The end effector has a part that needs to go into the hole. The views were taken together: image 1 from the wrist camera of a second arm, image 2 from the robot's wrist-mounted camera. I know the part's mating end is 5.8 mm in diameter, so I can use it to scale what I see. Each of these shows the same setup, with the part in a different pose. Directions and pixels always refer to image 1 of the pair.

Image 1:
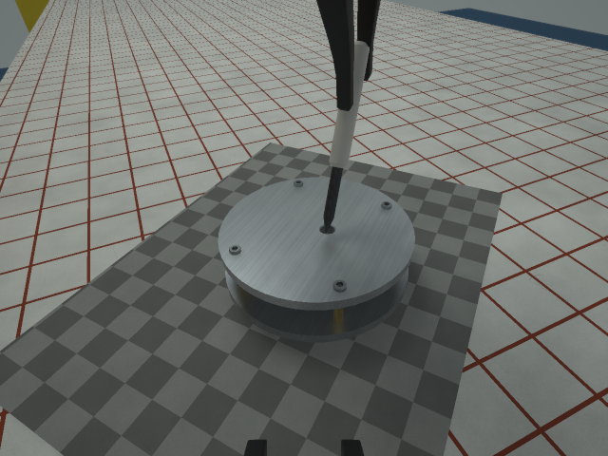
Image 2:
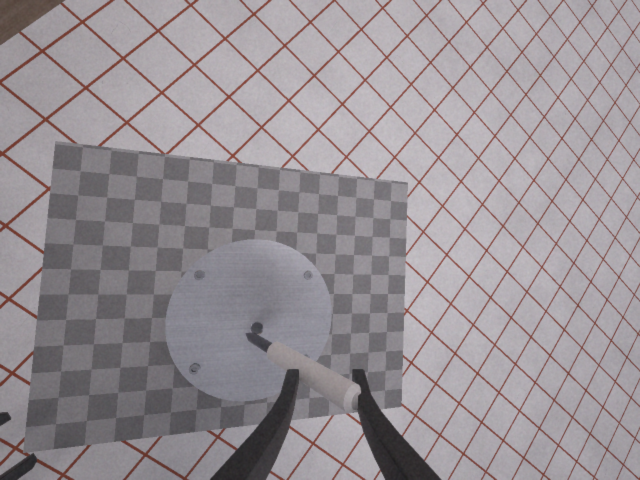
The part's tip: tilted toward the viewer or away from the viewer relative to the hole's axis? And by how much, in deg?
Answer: toward, 27 deg
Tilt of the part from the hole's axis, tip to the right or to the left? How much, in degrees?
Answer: left, 10 deg
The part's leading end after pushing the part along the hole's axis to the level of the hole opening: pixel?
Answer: (325, 236)
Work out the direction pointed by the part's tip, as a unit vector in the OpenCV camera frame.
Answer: [-0.16, 0.96, 0.21]
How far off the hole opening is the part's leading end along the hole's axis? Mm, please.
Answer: 3 mm

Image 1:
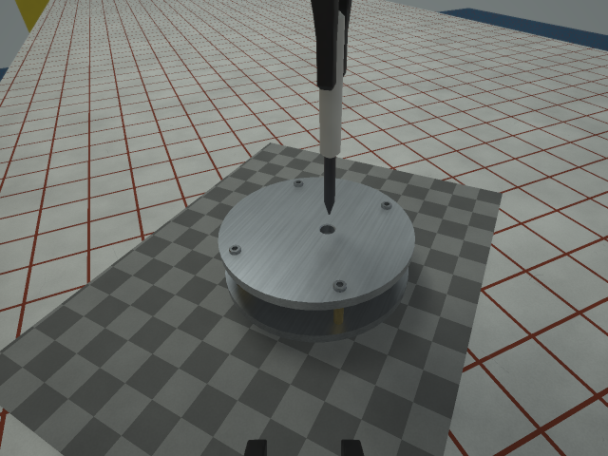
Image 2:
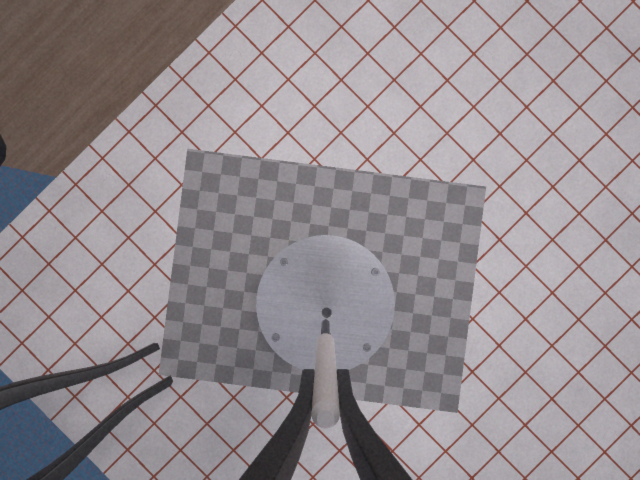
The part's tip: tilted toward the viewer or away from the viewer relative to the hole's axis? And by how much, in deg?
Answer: 0 deg
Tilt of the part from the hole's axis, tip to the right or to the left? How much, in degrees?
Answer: 0 deg
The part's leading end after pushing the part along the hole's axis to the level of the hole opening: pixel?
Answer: (328, 230)
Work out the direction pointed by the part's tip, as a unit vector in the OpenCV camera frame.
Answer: [0.03, 0.78, 0.62]
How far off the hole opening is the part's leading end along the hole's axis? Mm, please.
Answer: 11 mm

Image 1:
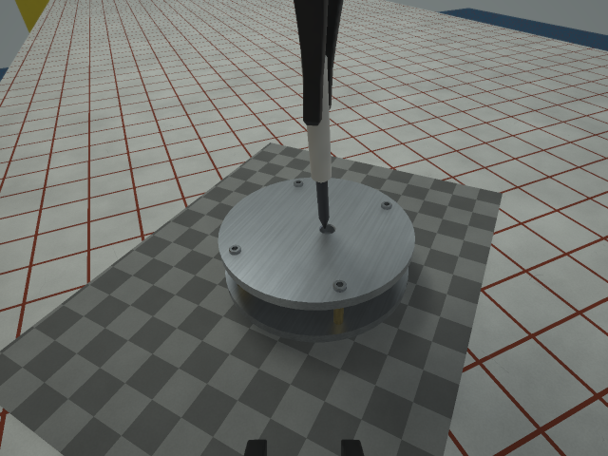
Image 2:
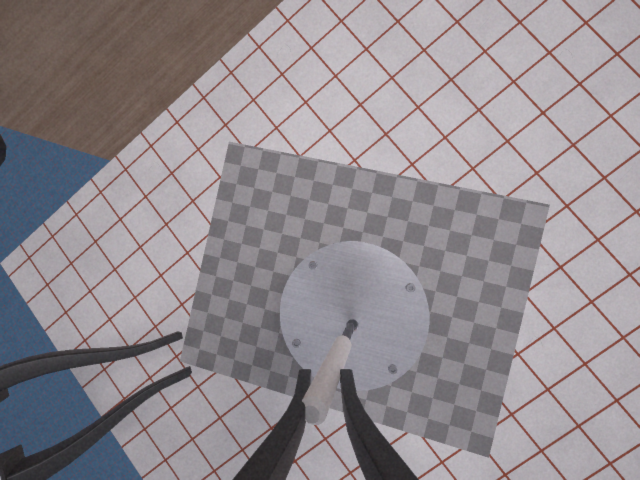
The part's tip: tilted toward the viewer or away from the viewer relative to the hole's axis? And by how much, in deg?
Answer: away, 8 deg
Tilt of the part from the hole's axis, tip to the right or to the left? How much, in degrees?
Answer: right, 3 deg
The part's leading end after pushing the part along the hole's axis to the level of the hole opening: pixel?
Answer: (324, 228)
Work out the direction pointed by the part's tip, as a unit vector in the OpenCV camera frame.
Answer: [0.08, 0.69, 0.72]
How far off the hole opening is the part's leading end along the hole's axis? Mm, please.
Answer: 0 mm

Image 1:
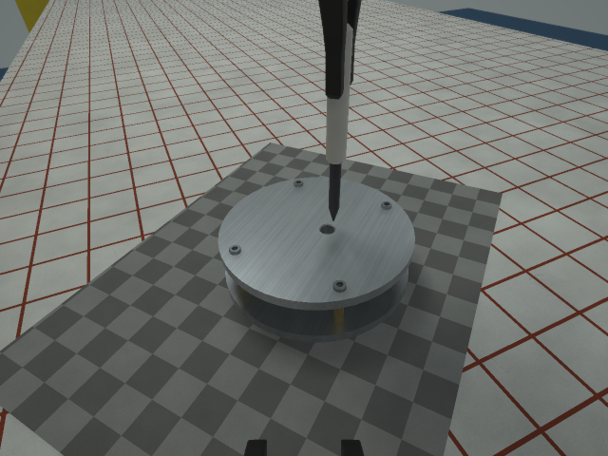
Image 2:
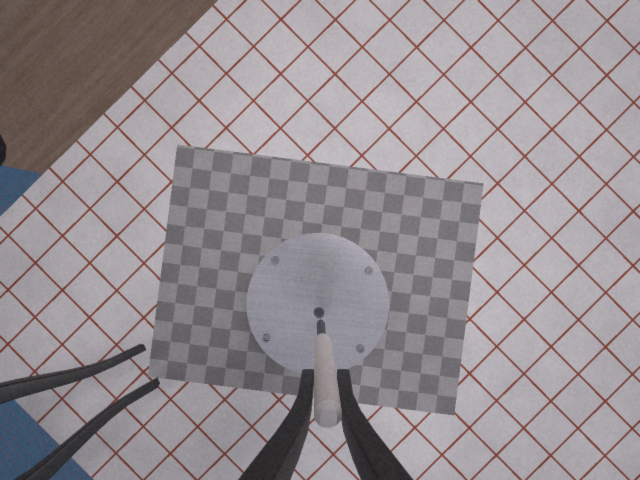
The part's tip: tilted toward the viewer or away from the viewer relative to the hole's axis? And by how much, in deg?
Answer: toward, 3 deg
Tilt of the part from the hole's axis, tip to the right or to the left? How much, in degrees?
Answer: left, 1 deg
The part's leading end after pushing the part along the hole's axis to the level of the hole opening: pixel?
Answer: (333, 228)
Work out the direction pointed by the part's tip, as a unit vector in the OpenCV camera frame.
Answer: [0.01, 0.81, 0.59]
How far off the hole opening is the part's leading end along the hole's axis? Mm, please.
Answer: 6 mm
